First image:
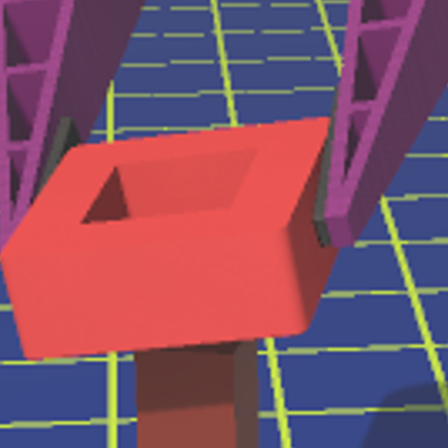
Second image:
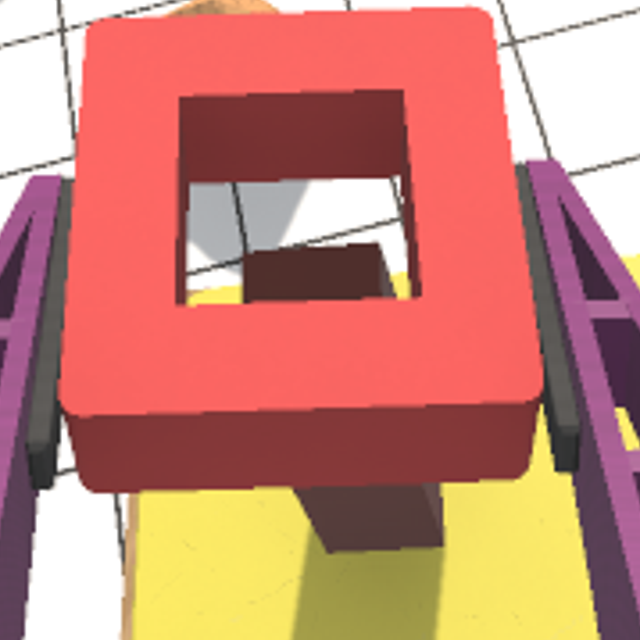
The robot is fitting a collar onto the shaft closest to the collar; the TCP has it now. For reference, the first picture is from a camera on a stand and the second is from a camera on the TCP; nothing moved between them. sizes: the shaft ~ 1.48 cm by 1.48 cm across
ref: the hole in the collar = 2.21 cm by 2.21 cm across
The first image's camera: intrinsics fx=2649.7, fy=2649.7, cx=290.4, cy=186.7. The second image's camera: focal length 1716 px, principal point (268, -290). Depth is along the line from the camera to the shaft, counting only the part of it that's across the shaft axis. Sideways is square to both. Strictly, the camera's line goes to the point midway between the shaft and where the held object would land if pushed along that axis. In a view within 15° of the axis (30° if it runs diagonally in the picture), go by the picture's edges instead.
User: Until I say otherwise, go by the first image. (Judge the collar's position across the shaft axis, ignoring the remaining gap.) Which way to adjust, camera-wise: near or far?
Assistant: Far.
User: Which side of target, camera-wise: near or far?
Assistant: Near.
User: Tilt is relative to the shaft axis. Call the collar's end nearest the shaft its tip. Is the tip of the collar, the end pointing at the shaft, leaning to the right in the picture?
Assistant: Yes
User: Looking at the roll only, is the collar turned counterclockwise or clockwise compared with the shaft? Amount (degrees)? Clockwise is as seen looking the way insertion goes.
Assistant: counterclockwise, 2°
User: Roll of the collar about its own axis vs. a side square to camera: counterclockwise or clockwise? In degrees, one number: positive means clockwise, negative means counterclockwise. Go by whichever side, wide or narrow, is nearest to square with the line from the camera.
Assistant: 17
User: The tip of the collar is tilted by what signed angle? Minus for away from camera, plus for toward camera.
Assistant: -3°
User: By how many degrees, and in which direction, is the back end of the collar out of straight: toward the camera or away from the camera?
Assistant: 3°, toward the camera
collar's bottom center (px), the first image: (193, 285)
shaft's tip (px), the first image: (196, 333)
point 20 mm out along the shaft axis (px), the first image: (192, 203)
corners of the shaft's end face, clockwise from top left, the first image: (160, 312), (256, 318), (233, 354), (134, 348)
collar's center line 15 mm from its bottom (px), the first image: (172, 191)
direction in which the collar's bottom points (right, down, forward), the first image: [0.19, 0.91, 0.36]
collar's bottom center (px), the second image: (297, 278)
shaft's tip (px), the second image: (311, 315)
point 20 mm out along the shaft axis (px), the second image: (276, 232)
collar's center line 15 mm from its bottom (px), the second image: (294, 197)
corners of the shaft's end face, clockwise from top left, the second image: (241, 252), (379, 241), (385, 383), (239, 393)
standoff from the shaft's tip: 8 mm
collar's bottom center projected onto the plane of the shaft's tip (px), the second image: (310, 308)
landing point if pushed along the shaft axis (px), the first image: (195, 334)
